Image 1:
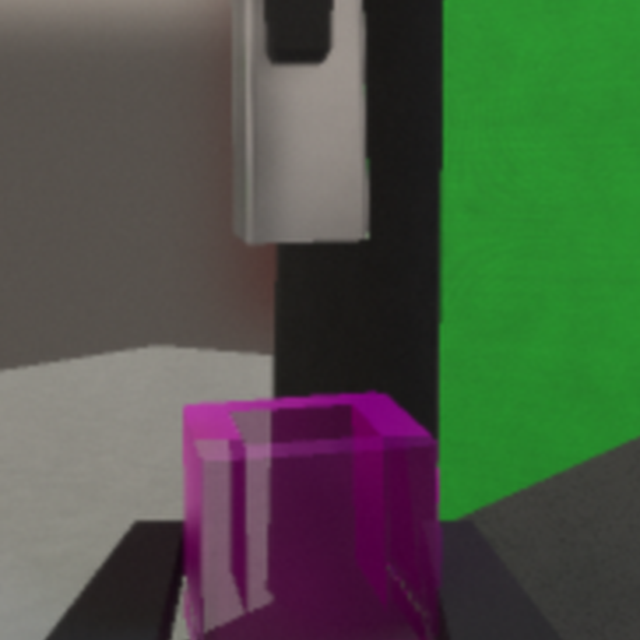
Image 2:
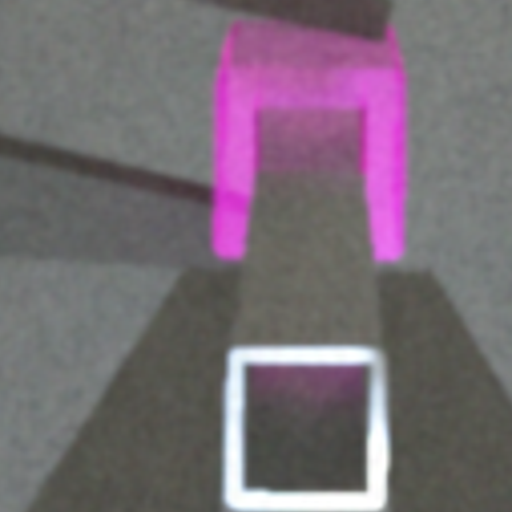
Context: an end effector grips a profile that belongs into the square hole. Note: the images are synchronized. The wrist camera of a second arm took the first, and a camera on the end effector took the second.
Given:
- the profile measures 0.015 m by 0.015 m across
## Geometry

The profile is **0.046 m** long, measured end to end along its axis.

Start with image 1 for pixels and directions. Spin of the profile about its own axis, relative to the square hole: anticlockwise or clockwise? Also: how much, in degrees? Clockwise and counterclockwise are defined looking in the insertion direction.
0 degrees

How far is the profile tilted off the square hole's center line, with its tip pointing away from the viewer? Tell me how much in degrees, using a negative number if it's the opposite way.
0

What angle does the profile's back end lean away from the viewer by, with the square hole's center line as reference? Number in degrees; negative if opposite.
0

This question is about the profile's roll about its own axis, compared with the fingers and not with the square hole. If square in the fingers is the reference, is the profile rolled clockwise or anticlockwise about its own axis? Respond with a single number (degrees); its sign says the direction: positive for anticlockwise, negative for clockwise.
0
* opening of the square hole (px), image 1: (302,423)
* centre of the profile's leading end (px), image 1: (298,236)
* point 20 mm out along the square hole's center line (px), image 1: (299,260)
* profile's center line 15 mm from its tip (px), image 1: (296,117)
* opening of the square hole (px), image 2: (310,164)
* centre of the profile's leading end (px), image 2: (309,229)
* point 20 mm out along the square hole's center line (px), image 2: (309,219)
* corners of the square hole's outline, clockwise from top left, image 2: (254,106), (366,108), (365,221), (253,220)
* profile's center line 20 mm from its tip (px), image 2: (308,302)
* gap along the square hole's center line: 23.1 mm
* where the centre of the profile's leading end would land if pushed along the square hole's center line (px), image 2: (310,164)
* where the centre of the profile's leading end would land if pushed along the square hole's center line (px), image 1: (302,423)
